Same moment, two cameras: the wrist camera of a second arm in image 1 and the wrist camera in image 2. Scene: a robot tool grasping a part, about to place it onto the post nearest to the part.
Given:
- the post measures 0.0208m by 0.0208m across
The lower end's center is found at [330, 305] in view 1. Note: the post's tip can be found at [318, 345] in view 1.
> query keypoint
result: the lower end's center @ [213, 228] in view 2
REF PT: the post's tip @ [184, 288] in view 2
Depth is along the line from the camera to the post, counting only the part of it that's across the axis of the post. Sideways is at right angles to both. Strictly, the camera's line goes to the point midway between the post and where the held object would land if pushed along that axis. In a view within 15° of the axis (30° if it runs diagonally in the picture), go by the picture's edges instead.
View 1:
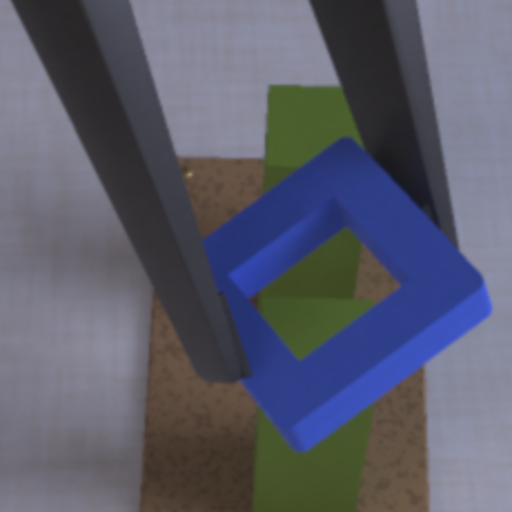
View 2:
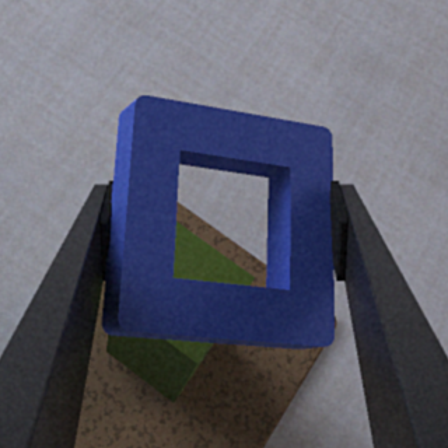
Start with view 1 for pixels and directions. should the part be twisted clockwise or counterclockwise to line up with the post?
clockwise
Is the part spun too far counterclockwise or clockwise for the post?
Counterclockwise
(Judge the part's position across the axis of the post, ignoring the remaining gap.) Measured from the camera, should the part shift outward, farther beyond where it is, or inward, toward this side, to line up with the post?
Outward
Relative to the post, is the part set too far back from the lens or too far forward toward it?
Too far forward toward the lens, 6 mm.
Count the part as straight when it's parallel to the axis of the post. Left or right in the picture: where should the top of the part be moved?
Right
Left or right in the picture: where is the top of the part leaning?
Left
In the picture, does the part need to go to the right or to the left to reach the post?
It needs to go to the left.
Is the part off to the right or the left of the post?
It's off to the right.
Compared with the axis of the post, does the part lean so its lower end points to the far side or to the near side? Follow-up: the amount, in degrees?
6° to the far side
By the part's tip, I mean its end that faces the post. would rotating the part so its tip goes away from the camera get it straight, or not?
no
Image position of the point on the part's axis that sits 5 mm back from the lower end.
[323, 290]
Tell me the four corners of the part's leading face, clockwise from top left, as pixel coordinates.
[175, 299], [359, 163], [498, 310], [299, 457]
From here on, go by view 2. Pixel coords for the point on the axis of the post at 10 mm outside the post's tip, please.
[189, 275]
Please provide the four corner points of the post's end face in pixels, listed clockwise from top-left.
[173, 218], [255, 277], [197, 363], [112, 300]
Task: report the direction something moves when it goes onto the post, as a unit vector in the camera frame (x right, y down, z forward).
[-0.13, 0.49, 0.86]
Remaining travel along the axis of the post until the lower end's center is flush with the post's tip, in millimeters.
22 mm
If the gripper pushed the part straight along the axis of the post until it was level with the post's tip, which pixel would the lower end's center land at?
[200, 262]
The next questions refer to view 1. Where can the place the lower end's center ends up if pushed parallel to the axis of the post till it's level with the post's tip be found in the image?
[321, 374]
